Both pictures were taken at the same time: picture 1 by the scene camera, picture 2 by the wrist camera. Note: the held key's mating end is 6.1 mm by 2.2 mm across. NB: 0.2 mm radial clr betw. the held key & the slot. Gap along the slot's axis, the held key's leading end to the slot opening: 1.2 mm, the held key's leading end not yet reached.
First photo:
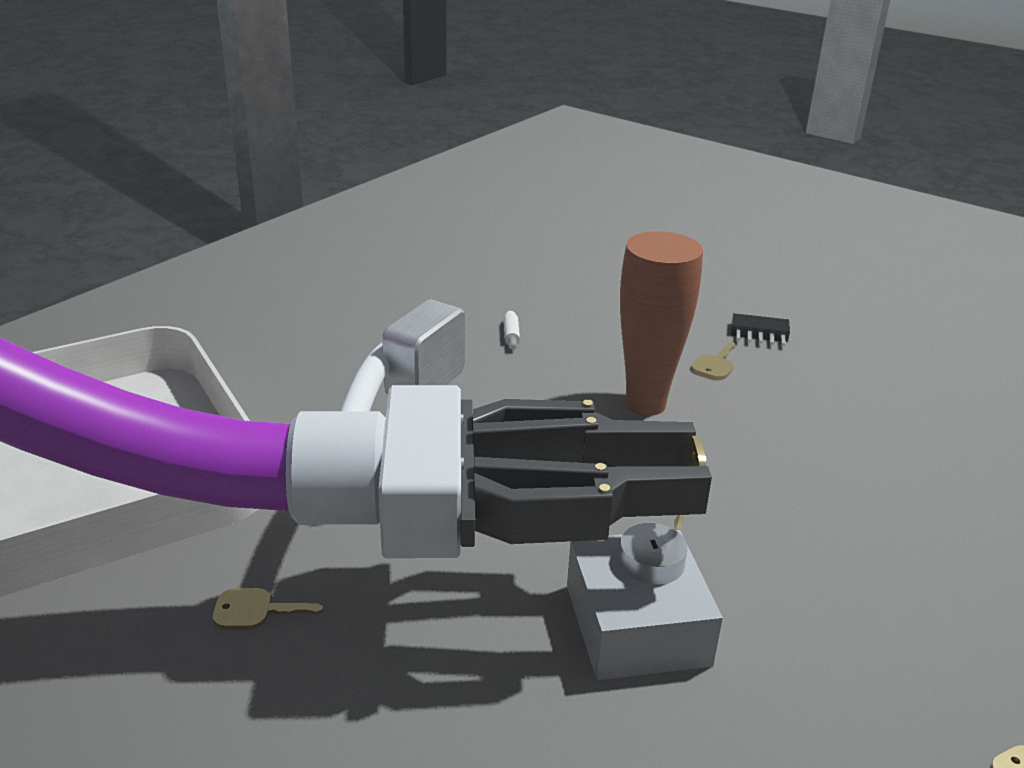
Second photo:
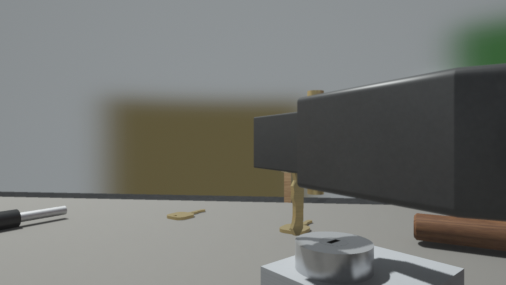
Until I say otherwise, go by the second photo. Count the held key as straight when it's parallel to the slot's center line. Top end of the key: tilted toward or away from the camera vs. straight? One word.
away
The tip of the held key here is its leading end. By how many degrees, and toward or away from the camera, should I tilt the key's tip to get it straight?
6.6 degrees, away from the camera.
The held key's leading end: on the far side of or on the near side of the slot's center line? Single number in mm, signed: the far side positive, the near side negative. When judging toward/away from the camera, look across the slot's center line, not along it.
2.2
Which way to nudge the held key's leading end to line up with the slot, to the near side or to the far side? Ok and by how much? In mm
2.2 mm to the near side
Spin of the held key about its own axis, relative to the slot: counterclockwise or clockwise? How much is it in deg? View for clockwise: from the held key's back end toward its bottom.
7.5° clockwise
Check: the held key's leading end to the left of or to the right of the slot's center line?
left
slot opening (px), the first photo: (654, 544)
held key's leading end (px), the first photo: (676, 528)
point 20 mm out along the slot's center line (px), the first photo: (658, 511)
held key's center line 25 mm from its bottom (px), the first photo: (686, 491)
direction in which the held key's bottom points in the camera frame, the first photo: [-0.10, 0.79, 0.60]
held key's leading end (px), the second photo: (295, 235)
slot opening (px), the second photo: (333, 241)
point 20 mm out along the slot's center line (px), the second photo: (333, 193)
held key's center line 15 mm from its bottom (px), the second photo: (296, 200)
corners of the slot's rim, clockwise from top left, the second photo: (326, 242), (335, 239), (340, 240), (331, 243)
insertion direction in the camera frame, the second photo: [0.00, 1.00, 0.00]
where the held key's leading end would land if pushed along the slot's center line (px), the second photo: (295, 238)
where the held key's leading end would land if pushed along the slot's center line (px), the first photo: (675, 530)
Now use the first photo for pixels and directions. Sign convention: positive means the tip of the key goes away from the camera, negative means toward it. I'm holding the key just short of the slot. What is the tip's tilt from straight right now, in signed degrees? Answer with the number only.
4.0
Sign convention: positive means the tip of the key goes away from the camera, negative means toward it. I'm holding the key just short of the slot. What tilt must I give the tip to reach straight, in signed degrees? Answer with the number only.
-4.0
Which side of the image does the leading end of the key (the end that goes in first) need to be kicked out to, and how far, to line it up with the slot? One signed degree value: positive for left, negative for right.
-5.4°
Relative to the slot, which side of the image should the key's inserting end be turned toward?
Right
